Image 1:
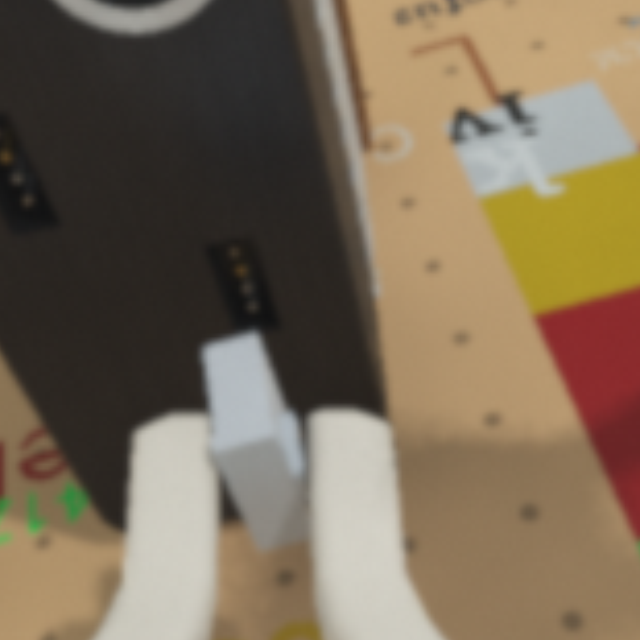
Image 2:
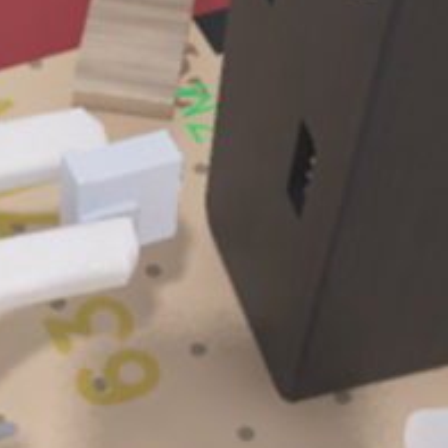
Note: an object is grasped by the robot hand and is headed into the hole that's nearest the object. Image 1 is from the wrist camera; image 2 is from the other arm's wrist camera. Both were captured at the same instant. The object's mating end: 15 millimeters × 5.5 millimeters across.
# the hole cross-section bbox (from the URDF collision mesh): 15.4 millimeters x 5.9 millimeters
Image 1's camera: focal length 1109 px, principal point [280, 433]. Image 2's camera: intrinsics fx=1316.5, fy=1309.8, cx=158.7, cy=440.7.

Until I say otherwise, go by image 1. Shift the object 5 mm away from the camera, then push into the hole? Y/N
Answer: No. Swing the object's rear end 6° left and 3° away from the camera, pivoting on its leading end. Then make that move, and slide it straight in.

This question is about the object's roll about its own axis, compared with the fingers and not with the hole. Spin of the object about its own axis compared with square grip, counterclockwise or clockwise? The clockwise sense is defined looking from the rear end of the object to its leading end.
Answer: Counterclockwise
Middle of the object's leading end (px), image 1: [249, 387]
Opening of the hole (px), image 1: [244, 289]
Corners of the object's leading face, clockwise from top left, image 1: [203, 345], [256, 330], [291, 425], [243, 438]
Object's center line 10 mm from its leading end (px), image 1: [260, 459]
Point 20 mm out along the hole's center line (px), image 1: [247, 417]
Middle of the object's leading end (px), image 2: [172, 183]
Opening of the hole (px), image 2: [300, 170]
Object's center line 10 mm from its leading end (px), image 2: [103, 202]
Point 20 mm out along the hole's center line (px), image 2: [164, 198]
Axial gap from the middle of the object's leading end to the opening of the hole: 20 mm
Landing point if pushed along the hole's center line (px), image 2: [308, 156]
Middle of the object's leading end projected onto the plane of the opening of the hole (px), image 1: [246, 260]
